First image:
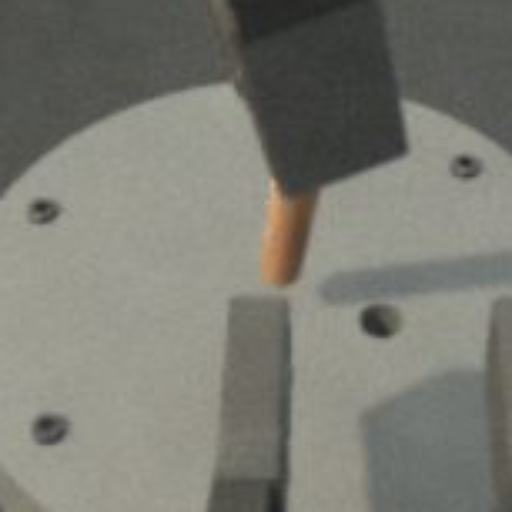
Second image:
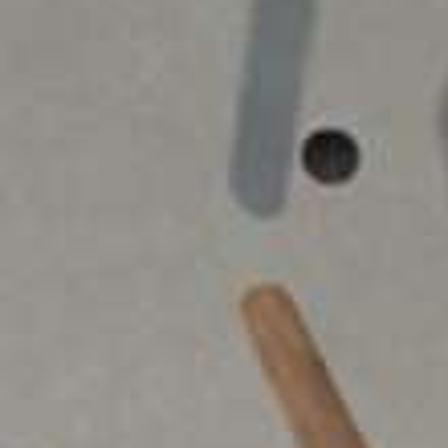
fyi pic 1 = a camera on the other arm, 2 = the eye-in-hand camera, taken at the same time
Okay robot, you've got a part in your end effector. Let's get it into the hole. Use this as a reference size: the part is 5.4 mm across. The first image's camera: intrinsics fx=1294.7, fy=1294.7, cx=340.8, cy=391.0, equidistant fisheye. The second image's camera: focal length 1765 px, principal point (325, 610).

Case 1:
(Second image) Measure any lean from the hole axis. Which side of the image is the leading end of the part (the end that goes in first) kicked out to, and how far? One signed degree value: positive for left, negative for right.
18°
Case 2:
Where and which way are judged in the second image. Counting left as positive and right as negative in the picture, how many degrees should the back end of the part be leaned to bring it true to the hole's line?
18°
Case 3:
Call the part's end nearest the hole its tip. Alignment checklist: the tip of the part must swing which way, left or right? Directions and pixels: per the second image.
right
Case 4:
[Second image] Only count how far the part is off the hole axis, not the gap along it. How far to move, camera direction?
13.0 mm toward the camera.
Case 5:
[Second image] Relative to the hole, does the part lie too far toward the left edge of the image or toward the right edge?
It lies too far toward the left edge.
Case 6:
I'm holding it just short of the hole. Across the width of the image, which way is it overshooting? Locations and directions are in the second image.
To the left.
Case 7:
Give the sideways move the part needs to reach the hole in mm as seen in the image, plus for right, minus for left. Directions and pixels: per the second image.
+2.4 mm
